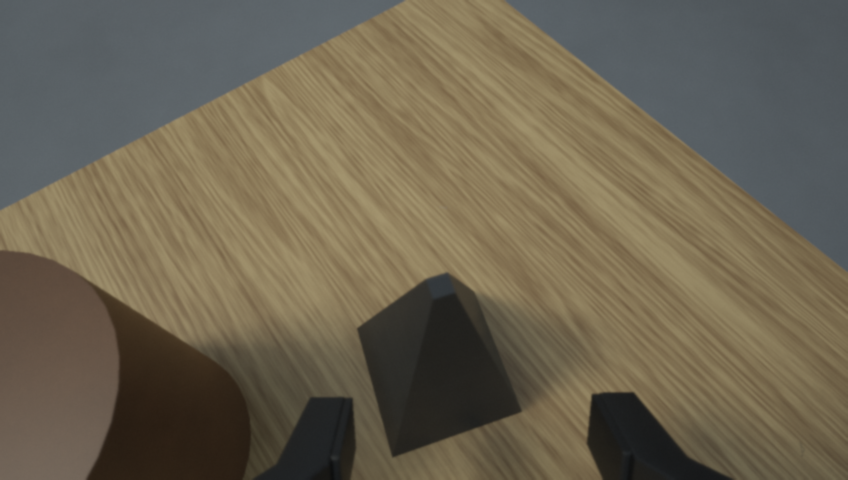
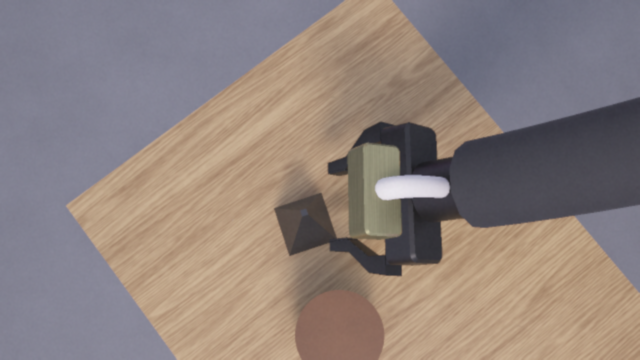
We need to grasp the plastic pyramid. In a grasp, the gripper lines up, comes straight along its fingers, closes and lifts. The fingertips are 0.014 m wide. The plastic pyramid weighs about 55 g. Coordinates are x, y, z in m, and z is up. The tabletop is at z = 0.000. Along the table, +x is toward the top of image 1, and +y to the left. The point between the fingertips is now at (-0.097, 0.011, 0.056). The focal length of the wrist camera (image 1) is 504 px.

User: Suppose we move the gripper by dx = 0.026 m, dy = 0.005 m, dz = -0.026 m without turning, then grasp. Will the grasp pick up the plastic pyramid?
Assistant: Yes
